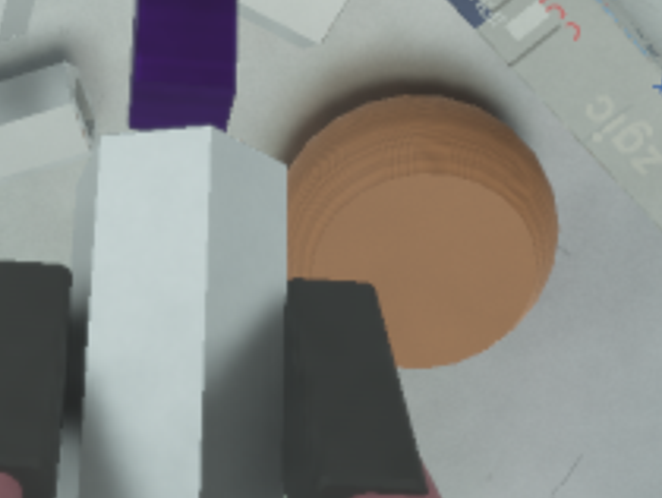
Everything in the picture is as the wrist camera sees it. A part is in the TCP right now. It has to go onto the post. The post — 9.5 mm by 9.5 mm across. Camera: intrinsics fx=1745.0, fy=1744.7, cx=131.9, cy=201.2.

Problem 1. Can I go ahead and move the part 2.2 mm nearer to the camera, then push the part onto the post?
No. That move goes the wrong way. Twist the part 20° clockwise, as seen from its back end. Move the part 2.2 mm further from the camera. Then guide it straight on.
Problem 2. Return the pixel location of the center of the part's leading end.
[180, 172]
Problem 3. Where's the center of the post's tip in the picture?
[180, 109]
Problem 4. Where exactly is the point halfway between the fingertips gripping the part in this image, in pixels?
[173, 331]
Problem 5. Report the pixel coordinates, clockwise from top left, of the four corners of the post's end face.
[133, 80], [237, 88], [225, 136], [126, 129]
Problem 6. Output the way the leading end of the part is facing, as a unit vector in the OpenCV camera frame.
[0.05, -0.90, 0.44]
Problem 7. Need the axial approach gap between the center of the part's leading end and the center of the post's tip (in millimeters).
7.8 mm
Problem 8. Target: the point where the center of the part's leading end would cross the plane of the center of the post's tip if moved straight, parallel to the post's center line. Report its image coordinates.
[183, 97]
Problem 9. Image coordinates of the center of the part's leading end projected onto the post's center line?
[177, 183]
